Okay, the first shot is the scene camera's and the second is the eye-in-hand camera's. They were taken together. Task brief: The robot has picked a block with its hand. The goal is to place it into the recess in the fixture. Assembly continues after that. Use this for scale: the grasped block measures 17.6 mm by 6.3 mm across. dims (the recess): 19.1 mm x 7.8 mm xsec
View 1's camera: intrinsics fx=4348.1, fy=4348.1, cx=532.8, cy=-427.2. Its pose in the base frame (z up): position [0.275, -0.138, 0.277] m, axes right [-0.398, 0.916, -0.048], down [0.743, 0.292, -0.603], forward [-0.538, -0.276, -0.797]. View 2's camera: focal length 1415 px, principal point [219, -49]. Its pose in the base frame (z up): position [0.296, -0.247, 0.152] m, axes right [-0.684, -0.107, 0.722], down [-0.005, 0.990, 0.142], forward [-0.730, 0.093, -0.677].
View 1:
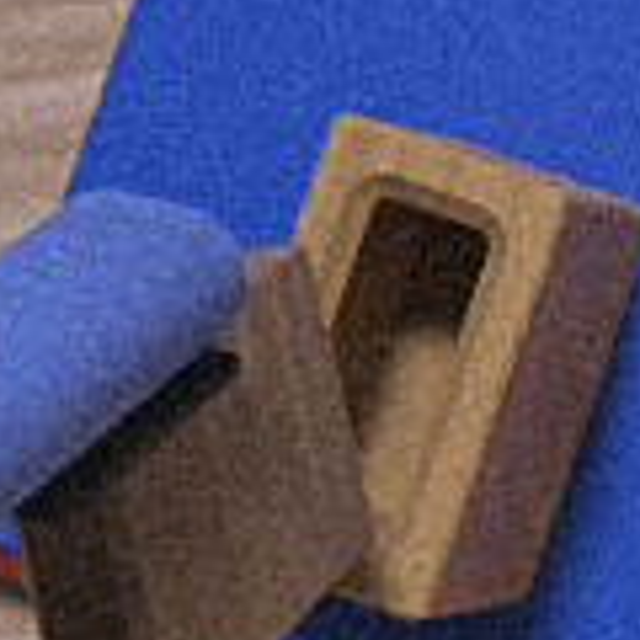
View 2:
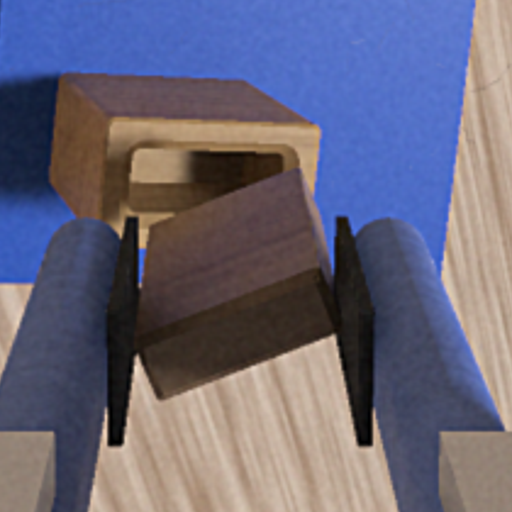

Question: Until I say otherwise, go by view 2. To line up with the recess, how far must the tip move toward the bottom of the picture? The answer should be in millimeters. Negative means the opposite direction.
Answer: 0.5
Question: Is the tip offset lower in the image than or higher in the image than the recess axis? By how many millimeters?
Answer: Higher, 0.5 mm
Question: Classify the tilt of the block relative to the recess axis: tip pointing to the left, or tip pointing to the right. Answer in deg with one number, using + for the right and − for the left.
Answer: 18
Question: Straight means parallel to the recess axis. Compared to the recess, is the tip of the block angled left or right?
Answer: Right.
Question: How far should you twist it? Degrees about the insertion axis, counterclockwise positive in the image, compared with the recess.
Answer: -29
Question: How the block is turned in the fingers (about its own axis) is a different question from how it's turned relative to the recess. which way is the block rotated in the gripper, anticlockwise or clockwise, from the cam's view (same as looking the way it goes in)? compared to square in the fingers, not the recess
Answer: anticlockwise
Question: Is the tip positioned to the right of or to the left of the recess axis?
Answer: Left
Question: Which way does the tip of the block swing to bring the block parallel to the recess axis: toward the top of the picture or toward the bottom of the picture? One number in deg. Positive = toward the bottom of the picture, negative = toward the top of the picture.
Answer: 0
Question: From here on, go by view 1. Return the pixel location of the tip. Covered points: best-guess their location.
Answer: [296, 393]
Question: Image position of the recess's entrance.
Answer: [377, 364]
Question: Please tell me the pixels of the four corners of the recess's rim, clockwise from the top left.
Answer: [371, 190], [489, 233], [383, 540], [265, 494]
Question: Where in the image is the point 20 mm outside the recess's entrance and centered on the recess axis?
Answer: [281, 361]
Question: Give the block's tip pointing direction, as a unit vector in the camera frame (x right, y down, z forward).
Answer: [0.29, -0.13, 0.95]
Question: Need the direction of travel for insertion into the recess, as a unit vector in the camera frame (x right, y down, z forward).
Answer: [0.23, 0.18, 0.96]
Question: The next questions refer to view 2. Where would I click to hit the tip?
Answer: [234, 219]
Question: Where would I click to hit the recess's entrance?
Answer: [211, 185]
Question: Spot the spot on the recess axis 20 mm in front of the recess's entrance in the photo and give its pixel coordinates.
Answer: [270, 239]
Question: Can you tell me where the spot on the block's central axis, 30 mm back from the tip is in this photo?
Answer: [238, 329]
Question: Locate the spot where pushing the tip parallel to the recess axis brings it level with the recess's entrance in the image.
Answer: [195, 183]
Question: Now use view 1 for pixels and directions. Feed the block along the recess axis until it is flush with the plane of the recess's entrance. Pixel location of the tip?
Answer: [362, 394]
